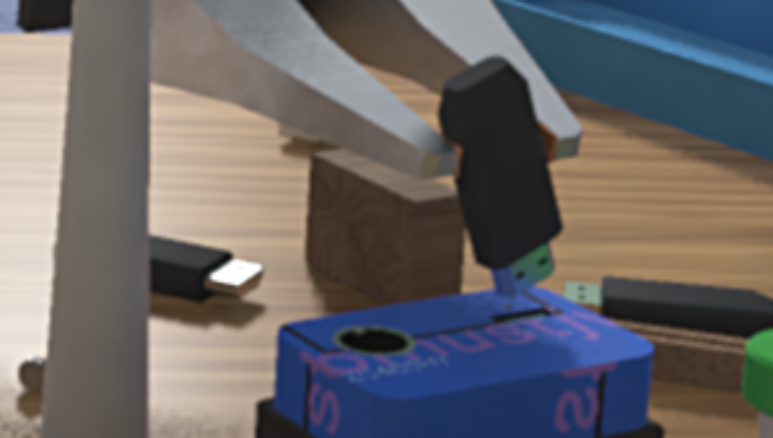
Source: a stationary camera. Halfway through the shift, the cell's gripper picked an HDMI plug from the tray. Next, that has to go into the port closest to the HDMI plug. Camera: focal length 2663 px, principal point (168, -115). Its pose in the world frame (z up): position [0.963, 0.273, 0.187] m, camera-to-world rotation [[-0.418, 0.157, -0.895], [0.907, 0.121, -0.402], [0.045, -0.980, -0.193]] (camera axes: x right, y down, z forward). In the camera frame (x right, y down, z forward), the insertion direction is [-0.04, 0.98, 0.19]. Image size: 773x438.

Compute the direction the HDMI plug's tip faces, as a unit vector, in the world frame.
[-0.30, 0.19, -0.93]
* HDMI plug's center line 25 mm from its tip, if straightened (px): (537, 166)
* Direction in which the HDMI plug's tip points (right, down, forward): [0.26, 0.89, 0.37]
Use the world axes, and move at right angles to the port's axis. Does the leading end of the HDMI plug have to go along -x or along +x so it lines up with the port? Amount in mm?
0 mm
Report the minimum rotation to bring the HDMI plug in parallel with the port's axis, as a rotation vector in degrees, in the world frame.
[-11, -18, 0]
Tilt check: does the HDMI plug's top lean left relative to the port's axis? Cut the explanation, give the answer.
Yes
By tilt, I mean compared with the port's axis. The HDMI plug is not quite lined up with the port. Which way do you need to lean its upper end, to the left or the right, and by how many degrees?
To the right, 16°
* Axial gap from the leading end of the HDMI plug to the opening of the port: 8 mm
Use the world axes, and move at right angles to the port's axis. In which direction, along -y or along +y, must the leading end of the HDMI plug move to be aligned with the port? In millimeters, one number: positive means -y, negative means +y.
1
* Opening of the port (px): (523, 315)
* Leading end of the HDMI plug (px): (528, 282)
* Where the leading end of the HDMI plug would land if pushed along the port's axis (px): (526, 317)
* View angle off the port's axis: 70 degrees
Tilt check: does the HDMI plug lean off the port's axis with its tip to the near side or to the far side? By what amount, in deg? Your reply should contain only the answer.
Far side, 14 degrees
